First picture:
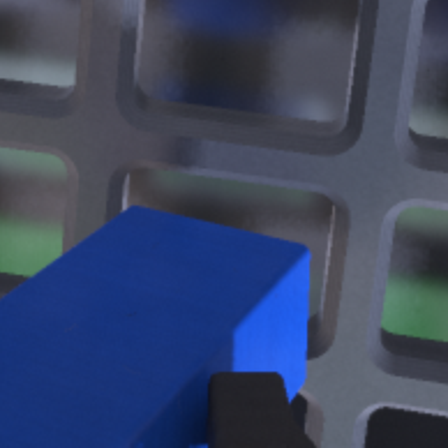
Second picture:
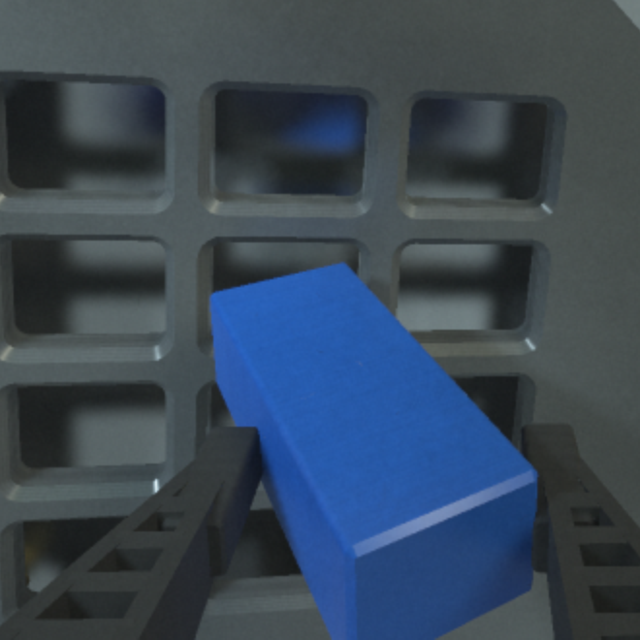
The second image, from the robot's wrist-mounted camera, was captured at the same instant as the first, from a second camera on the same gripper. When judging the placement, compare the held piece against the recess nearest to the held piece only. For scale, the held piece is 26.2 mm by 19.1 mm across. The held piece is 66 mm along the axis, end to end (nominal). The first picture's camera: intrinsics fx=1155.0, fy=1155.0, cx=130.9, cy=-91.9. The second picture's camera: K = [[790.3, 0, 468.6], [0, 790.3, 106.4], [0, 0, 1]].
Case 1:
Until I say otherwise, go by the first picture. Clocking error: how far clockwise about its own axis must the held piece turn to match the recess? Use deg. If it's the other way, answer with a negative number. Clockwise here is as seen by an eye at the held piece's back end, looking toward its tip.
4.9

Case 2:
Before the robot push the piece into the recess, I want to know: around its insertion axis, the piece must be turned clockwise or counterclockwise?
Clockwise

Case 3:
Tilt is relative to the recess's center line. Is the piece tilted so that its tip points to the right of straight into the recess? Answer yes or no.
yes

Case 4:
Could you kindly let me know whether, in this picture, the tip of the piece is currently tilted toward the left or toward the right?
The tip is tilted toward the right.
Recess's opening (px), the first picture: x=221, y=260
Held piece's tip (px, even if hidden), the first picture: x=216, y=289
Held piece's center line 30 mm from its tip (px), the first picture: x=103, y=400
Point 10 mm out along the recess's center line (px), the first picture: x=215, y=297
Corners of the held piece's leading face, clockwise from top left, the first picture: x=137, y=208, x=305, y=248, x=301, y=375, x=135, y=327
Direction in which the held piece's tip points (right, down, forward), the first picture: [0.48, -0.12, 0.87]
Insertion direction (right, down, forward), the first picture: [0.15, -0.19, 0.97]
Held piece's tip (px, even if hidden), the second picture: x=282, y=320
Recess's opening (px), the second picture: x=284, y=299
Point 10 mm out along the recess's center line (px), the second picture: x=281, y=323
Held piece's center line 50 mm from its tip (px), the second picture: x=393, y=488
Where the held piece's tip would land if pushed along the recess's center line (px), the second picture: x=284, y=300
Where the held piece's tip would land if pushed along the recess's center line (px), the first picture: x=221, y=259
